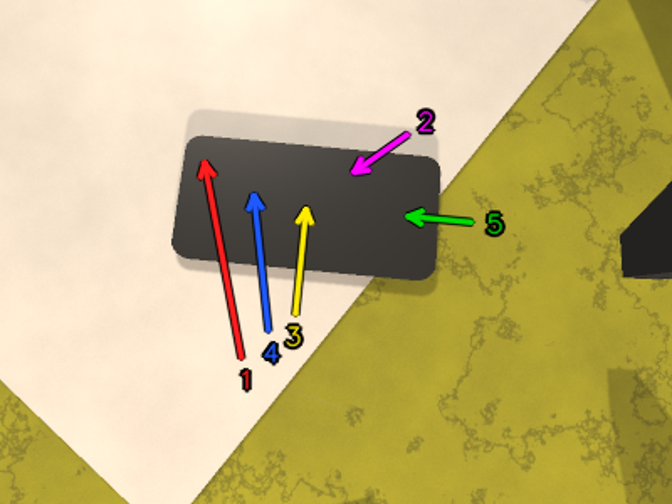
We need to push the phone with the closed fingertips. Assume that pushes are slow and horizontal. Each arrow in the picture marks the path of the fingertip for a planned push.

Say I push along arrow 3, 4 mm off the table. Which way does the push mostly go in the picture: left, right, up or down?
up

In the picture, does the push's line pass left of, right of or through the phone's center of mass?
Through it

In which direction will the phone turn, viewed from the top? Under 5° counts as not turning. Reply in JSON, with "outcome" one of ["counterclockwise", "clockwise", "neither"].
{"outcome": "neither"}
